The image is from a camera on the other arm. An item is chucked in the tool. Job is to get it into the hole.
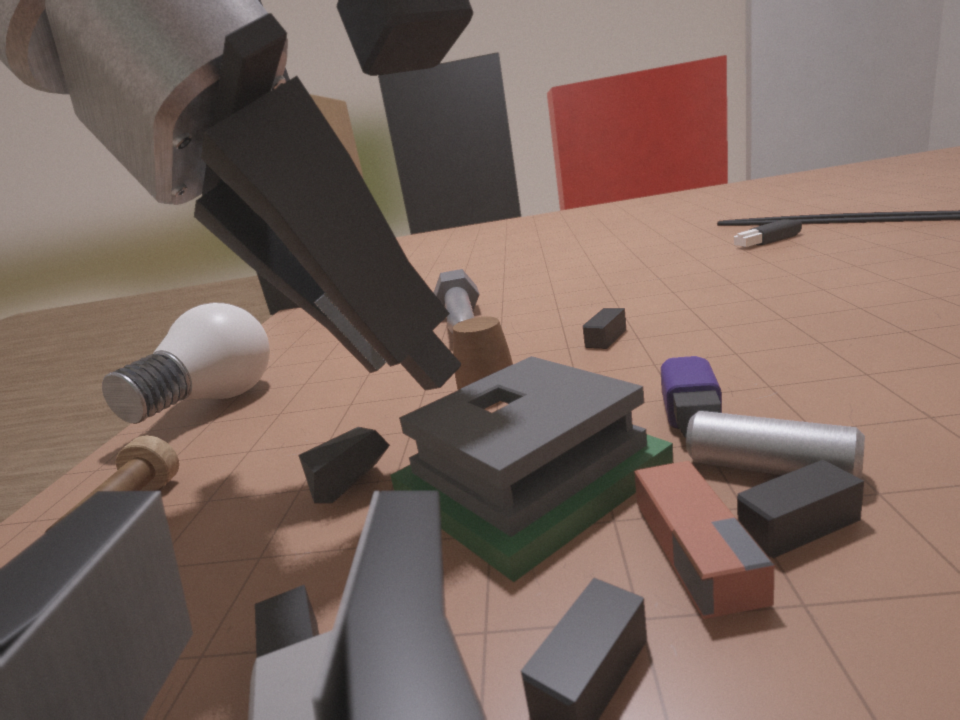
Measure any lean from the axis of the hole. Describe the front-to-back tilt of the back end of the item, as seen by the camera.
Leaning away from the camera
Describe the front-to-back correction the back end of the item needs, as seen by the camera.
Leaning toward the camera
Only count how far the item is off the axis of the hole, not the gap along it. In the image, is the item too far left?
Yes
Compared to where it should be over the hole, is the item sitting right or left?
left
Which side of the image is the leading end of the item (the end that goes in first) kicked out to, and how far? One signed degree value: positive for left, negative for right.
-29.3°
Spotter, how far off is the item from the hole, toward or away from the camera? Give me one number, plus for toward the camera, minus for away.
-14.6 mm
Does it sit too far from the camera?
Yes.
